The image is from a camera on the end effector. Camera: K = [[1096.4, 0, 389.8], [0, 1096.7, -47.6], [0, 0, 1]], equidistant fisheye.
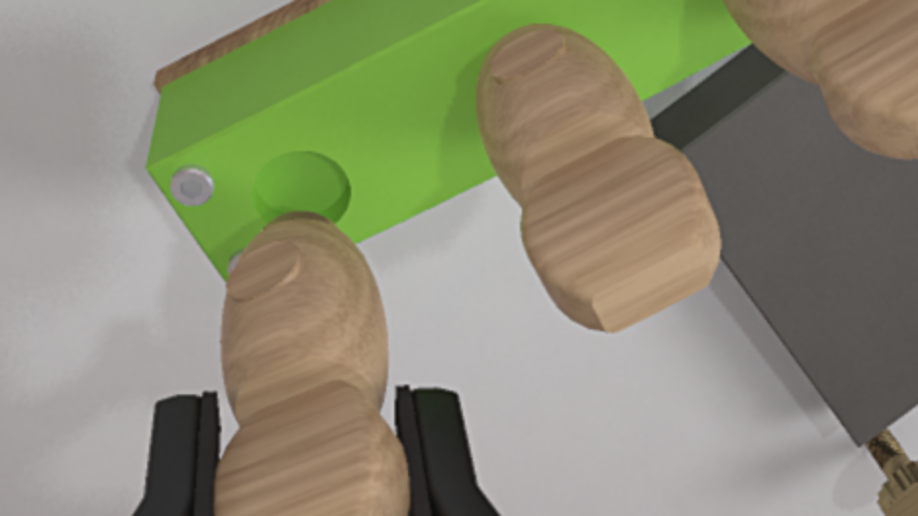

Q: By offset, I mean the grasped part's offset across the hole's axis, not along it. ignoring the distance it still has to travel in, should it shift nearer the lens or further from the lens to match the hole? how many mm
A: nearer the lens, 4.8 mm

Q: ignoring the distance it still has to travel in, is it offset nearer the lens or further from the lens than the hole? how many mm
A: further from the lens, 4.8 mm

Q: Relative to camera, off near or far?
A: Far

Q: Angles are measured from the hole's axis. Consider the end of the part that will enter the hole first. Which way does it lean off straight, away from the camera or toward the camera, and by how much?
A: Toward the camera, 2°

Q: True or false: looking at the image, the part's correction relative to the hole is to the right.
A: True
